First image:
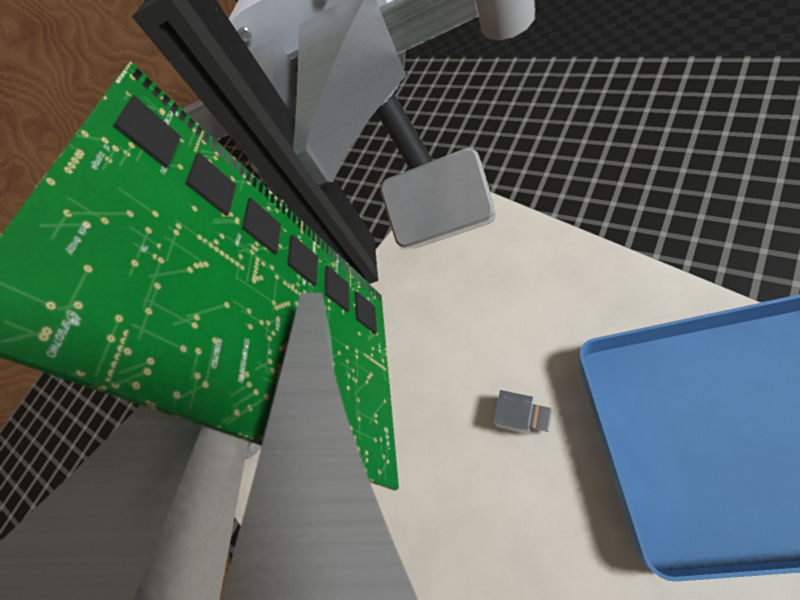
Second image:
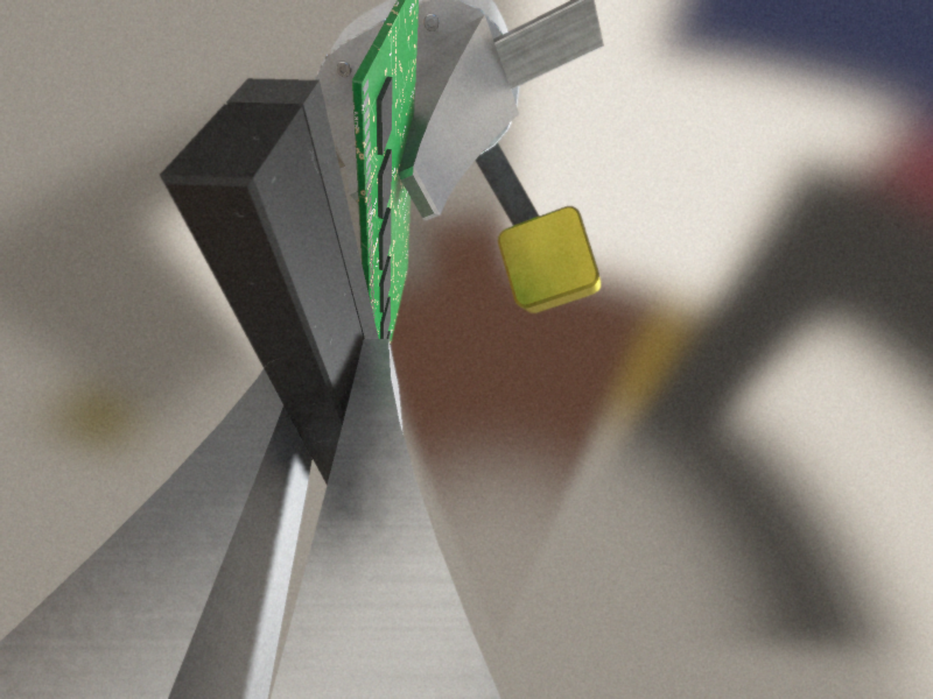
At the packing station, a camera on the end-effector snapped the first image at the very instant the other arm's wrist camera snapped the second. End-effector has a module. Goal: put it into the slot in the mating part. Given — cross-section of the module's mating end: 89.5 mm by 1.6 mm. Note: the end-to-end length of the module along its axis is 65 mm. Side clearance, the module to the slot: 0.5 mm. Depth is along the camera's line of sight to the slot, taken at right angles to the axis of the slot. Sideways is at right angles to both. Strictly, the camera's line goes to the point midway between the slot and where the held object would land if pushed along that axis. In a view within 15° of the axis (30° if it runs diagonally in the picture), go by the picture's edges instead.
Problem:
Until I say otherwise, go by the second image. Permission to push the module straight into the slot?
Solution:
Not yet. Roll the module 8° clockwise, as seen from its tail end. Then guide it straight in.

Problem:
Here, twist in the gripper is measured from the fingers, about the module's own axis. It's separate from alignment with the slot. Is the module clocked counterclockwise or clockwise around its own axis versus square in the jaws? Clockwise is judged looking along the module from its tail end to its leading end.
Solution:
counterclockwise
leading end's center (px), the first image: (289, 211)
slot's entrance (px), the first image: (291, 187)
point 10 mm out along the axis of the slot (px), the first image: (289, 209)
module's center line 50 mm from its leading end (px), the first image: (271, 372)
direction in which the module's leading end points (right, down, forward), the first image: [-0.11, -0.78, 0.62]
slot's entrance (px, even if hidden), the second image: (356, 336)
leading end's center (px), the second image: (366, 300)
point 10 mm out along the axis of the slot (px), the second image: (366, 302)
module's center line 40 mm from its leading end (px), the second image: (396, 198)
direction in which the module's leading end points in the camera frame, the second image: [-0.06, 0.76, -0.64]
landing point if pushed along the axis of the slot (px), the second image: (355, 336)
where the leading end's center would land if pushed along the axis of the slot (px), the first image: (291, 188)
